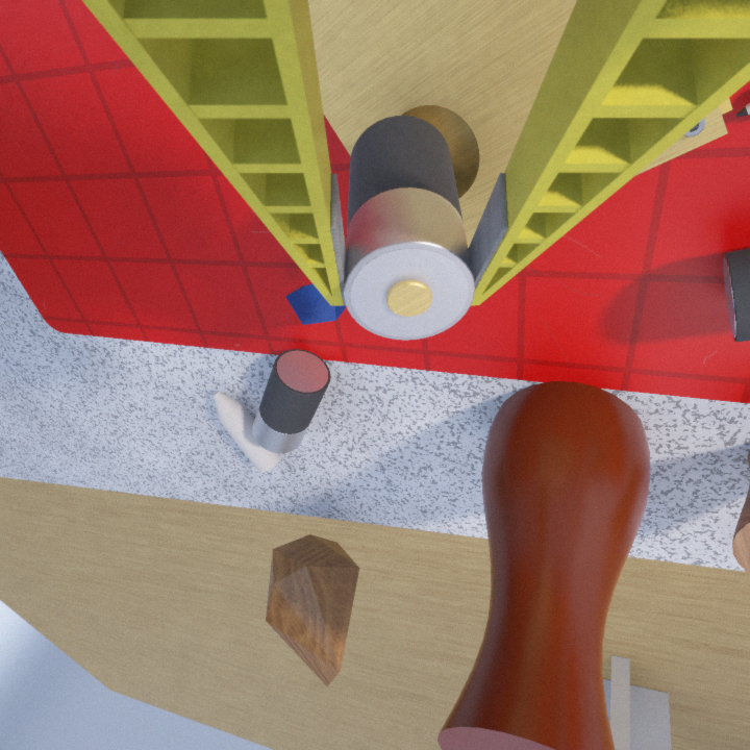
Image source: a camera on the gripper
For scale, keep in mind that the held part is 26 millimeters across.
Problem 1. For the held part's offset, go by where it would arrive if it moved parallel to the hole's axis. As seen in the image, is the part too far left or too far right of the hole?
Too far left
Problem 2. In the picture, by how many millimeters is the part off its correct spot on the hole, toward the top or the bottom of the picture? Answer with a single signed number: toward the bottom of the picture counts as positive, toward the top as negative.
-0.6 mm
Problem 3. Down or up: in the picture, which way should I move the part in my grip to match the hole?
down
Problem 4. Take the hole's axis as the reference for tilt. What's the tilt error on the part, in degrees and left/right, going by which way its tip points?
20° left
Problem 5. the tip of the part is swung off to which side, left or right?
left
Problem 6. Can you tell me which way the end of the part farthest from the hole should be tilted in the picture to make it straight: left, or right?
Left
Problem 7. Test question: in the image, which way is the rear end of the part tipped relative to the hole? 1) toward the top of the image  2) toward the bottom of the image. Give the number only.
2
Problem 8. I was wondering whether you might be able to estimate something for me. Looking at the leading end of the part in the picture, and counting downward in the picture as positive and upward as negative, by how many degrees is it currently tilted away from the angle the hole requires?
-9°
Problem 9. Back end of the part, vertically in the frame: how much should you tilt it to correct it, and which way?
9°, up
